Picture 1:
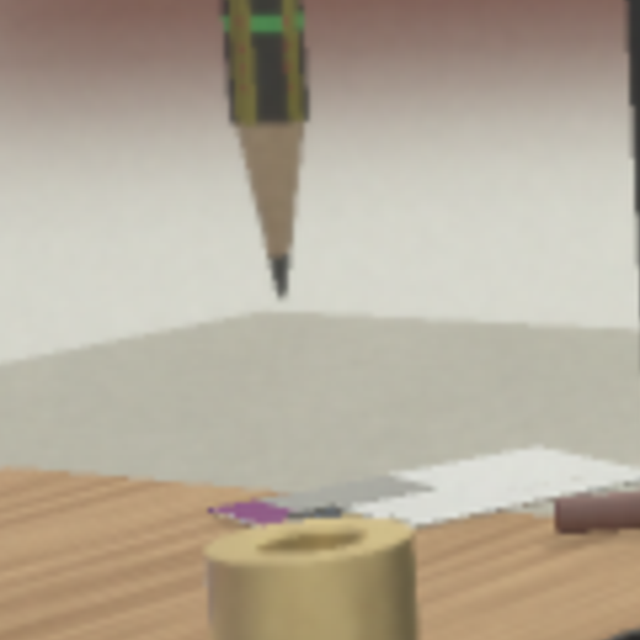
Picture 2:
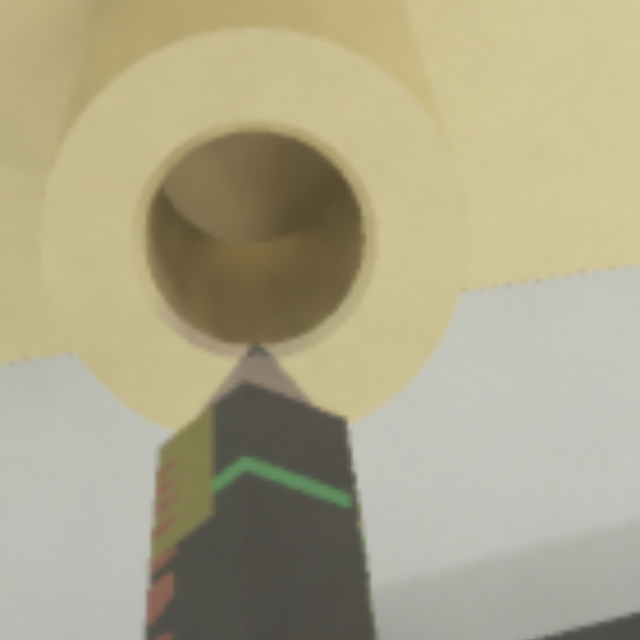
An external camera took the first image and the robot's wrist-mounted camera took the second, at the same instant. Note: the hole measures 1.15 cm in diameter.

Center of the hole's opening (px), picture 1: [309, 539]
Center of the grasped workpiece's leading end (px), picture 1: [282, 297]
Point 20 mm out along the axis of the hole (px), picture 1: [298, 364]
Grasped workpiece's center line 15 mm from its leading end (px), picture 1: [273, 164]
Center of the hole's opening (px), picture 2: [254, 242]
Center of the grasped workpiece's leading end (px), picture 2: [257, 354]
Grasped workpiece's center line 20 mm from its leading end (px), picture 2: [260, 487]
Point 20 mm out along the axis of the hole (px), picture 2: [258, 339]
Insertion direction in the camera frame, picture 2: [-0.01, -0.32, 0.95]
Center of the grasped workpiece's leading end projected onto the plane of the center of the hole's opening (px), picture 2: [252, 217]
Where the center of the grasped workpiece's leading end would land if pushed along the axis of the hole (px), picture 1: [297, 540]
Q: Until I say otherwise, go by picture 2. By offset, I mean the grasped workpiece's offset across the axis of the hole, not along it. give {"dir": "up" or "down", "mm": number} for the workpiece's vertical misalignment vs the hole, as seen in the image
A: {"dir": "up", "mm": 1.3}
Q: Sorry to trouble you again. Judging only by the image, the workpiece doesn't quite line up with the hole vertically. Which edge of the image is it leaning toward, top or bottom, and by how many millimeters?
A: Top, 1.3 mm
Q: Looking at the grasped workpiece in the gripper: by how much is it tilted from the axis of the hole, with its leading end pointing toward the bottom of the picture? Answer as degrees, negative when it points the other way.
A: 0
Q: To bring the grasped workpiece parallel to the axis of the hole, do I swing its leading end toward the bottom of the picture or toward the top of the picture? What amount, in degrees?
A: 0 deg
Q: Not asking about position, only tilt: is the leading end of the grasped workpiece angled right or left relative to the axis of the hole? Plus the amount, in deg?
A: 0 deg
